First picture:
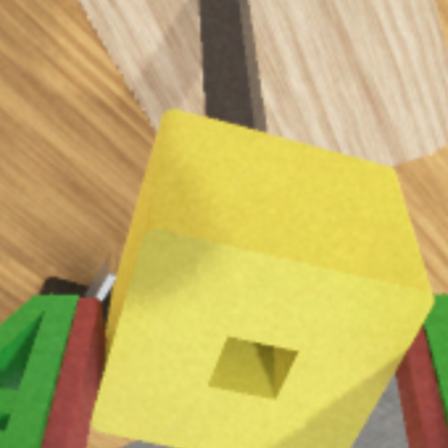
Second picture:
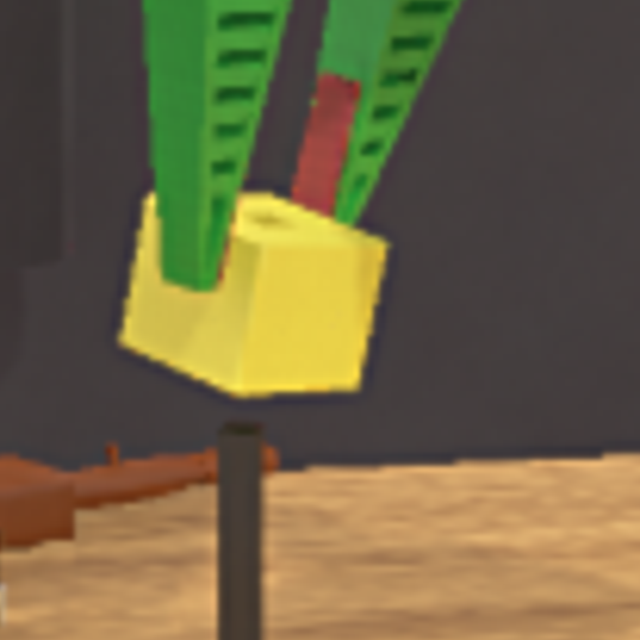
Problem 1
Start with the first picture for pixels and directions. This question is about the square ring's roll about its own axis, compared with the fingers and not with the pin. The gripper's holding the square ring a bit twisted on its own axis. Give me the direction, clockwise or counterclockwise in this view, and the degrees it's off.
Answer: Clockwise, 18°

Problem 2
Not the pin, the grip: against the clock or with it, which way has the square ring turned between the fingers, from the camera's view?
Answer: with

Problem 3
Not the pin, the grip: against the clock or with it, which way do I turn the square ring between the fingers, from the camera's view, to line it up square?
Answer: against

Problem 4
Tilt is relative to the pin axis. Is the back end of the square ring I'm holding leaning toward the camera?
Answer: Yes.

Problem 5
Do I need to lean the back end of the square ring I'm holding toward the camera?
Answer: No.

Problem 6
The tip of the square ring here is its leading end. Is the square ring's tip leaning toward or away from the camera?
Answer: It's leaning away from the camera.

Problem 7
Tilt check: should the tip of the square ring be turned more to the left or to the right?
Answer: left
